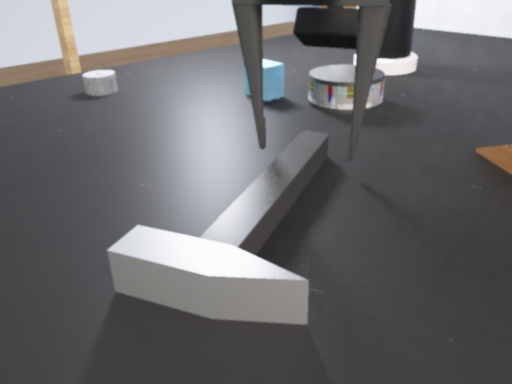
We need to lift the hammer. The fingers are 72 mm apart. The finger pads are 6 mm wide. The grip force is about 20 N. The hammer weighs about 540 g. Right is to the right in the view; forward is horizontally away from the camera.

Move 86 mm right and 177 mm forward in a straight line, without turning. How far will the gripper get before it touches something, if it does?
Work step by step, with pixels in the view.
Path of the gripper's tip: (305, 153) to (365, 93)
Height above the table: 11 mm to 11 mm
After 150 mm, a finger hits the can at (323, 79).
Answer: About 150 mm
